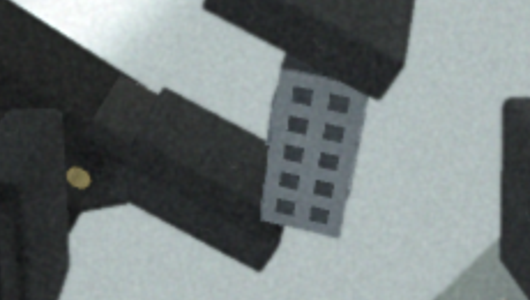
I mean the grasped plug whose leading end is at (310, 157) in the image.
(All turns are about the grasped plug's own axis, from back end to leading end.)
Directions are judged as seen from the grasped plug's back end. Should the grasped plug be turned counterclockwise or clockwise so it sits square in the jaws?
Counterclockwise

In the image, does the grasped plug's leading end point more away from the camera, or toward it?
Toward
